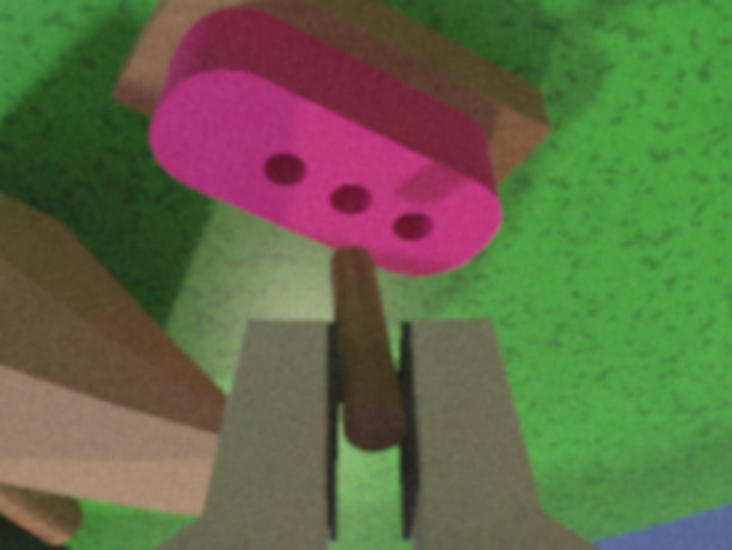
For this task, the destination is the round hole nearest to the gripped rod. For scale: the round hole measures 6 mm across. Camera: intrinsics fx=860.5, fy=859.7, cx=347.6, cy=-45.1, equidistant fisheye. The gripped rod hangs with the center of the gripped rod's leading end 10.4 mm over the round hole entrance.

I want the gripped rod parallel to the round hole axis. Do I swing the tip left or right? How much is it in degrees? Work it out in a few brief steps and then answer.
Tip at x=351, y=264
30 mm back along its center line: x=368, y=385
If it were straight, that would be at x=352, y=473
The difference has a component of 15.6 px right
At about 10.13 px/mm, that's 15.6 / 10.13 = 1.5 mm
Its tail end leans asin(1.5 / 30) = 3° that way, so its tip points left
=> Right, 3°

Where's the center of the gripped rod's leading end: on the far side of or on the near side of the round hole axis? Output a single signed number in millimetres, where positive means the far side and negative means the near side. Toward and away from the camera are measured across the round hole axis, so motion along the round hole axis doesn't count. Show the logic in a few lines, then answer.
Tip at x=351, y=264, round hole at x=351, y=199
Gap along the axis ≈ 10.4 mm
Pushed straight in, it lands at x=351, y=207
Its miss has a component of 7.9 px to the far side
Scale that way ≈ 5.14 px/mm
Offset = 7.9 / 5.14 = 1.5 mm
=> 1.5

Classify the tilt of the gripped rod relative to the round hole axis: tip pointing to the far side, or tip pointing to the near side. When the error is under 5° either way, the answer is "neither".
Far side
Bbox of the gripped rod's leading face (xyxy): [329, 244, 374, 284]
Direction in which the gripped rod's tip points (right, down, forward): [-0.05, -0.05, 1.00]
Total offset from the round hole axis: 1.5 mm
